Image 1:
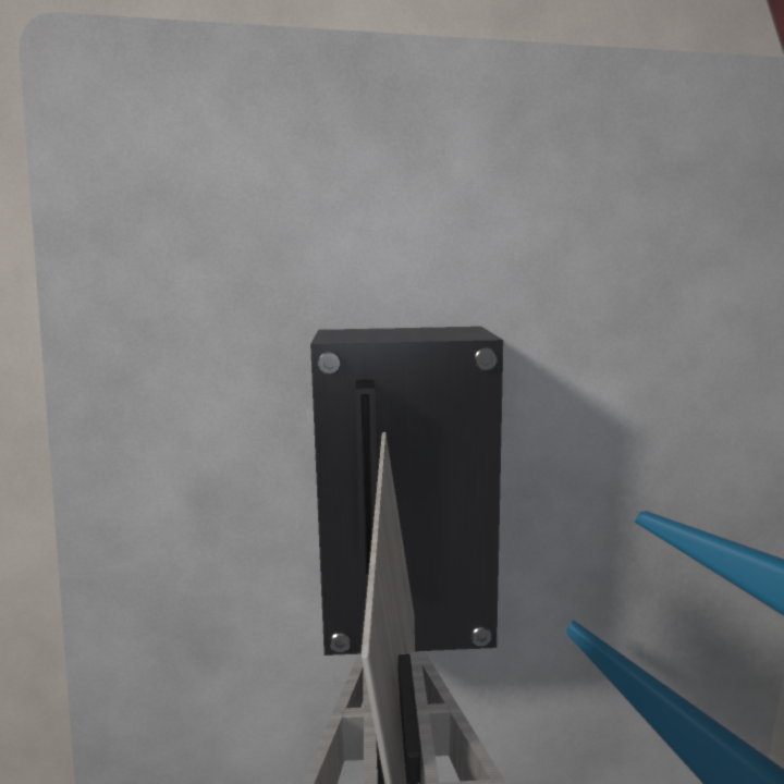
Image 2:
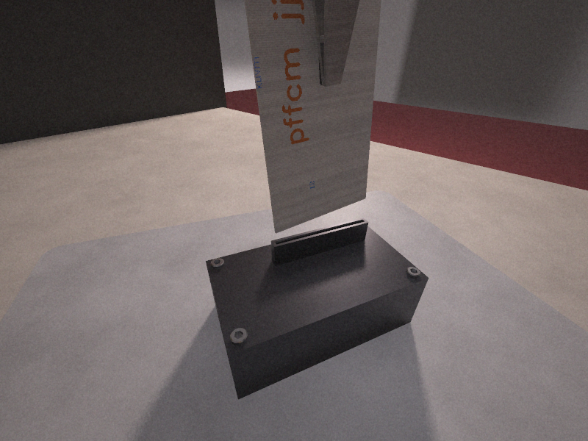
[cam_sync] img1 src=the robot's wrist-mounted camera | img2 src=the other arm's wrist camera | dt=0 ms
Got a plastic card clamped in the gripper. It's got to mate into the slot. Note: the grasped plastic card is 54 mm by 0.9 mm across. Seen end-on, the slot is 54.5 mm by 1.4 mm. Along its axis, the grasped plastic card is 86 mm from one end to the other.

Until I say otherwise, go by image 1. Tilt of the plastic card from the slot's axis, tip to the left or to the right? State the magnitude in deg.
right, 4°
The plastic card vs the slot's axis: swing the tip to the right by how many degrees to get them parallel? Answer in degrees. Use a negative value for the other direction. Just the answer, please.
-4
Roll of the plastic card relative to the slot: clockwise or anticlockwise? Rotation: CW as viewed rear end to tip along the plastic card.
anticlockwise
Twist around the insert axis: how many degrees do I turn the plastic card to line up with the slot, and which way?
7°, clockwise
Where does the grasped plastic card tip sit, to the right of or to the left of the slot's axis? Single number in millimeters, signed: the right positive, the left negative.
+7.7
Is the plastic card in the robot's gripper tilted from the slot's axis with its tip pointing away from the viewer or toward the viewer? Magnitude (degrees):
toward, 4°
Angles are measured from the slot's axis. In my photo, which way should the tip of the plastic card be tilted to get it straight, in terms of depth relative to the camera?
Away from the camera
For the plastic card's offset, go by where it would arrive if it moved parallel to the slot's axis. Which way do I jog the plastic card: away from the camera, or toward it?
toward
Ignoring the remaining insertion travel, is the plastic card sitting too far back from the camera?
Yes.
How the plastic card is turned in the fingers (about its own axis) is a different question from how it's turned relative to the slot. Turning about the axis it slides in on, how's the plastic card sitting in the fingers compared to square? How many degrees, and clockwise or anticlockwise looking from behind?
8 degrees anticlockwise
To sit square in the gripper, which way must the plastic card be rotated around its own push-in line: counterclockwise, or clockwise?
It must be rotated clockwise, by 8 degrees.
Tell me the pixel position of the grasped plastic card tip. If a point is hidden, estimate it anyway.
(398, 526)
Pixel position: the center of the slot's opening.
(367, 488)
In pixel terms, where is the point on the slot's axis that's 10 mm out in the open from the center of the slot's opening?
(368, 501)
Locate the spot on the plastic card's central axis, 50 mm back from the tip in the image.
(397, 649)
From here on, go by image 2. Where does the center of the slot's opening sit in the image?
(322, 231)
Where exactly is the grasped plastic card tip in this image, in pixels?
(324, 214)
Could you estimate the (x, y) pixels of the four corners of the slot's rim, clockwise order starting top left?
(277, 241), (361, 220), (362, 221), (278, 243)
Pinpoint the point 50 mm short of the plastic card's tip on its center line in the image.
(322, 104)
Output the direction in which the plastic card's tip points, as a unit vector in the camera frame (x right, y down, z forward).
[0.07, 0.85, 0.52]
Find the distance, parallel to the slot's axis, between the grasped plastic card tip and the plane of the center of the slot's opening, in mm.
16.6 mm
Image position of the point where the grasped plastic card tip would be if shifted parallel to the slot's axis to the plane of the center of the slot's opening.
(321, 241)
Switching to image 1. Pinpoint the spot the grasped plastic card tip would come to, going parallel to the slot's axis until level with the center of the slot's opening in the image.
(395, 503)
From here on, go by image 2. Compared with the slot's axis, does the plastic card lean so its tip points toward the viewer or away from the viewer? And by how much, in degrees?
toward, 1°
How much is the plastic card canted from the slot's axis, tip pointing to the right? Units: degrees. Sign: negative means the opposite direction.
+5
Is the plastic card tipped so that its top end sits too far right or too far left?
left
